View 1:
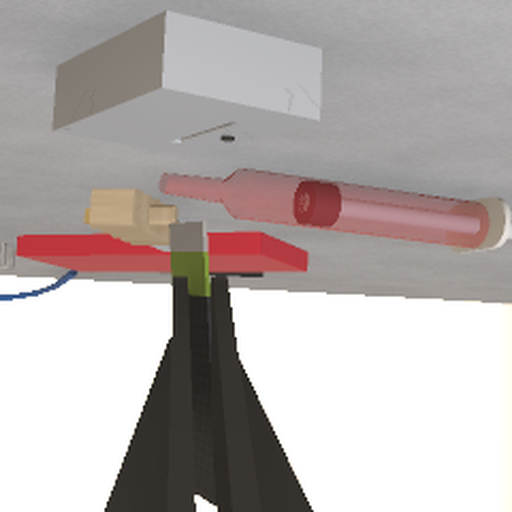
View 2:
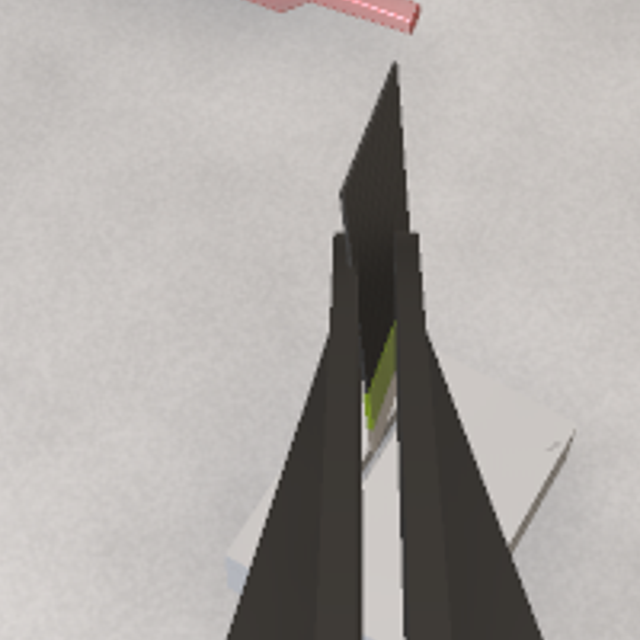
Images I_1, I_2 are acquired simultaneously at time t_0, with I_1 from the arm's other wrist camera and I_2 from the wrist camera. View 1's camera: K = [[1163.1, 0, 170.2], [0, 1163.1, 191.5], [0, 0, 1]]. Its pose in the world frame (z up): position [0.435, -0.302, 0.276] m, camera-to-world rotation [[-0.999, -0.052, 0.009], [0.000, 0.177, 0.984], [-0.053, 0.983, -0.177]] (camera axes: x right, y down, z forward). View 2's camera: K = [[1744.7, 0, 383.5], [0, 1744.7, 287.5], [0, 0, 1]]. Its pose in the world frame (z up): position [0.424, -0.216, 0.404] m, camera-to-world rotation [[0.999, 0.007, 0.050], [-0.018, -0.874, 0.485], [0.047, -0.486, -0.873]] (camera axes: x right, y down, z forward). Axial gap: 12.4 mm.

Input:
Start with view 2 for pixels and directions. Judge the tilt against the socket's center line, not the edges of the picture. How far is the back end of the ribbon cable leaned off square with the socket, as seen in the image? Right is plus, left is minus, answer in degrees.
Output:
-7°

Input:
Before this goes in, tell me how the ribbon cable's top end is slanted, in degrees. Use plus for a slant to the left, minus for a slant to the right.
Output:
+7°

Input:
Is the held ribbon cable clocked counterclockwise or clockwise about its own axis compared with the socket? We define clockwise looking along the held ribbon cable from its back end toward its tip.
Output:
Counterclockwise

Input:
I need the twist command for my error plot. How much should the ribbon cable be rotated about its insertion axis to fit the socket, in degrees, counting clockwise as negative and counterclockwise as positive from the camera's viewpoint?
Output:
-13°

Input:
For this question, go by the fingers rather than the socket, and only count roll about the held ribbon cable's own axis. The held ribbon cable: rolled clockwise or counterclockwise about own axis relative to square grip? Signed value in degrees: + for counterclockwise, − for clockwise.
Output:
-18

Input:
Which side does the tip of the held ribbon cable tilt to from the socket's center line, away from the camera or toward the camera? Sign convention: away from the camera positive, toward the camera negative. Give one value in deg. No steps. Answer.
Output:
-8

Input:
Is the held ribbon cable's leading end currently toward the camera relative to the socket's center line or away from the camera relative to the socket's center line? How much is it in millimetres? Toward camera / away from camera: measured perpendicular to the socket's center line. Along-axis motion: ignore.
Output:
Away, 2.0 mm

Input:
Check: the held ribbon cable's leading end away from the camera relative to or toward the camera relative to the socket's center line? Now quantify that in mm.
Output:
Away, 2.0 mm

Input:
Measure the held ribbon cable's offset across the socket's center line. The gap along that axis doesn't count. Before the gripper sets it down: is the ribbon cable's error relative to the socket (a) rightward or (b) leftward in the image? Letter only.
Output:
a
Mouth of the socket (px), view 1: [205, 133]
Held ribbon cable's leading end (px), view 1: [186, 222]
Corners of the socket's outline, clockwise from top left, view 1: [174, 141], [232, 122], [239, 124], [180, 142]
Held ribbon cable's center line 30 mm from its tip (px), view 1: [198, 439]
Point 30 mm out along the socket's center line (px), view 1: [195, 350]
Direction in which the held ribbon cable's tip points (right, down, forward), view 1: [-0.05, -1.00, 0.03]
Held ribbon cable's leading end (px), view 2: [395, 390]
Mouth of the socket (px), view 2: [369, 458]
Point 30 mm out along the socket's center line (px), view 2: [383, 321]
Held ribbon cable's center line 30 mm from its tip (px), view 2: [375, 189]
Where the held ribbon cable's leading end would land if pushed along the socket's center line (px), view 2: [388, 442]
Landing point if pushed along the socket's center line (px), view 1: [191, 135]

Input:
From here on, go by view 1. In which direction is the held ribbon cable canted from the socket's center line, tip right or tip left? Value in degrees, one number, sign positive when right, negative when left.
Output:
-6

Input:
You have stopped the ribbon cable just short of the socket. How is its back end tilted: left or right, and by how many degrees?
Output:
Right, 6°

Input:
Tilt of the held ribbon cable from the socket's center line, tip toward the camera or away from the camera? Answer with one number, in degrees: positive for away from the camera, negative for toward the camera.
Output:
-8

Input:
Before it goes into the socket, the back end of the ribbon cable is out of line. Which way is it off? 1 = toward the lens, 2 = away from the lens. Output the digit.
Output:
2
